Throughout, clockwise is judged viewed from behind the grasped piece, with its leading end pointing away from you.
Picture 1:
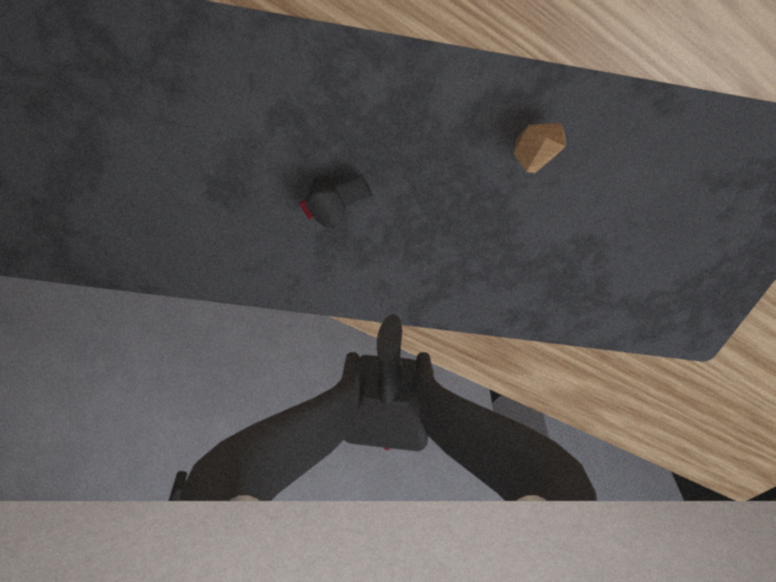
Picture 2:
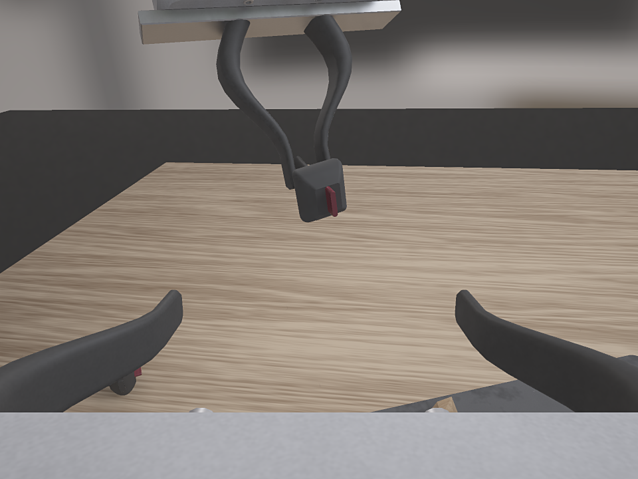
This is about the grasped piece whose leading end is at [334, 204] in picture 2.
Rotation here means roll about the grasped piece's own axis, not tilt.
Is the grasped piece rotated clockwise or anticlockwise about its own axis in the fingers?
Clockwise

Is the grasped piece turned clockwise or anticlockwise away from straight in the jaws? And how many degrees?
7° clockwise

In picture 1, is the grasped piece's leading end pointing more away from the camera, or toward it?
Away

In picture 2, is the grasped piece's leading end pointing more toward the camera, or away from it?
Toward
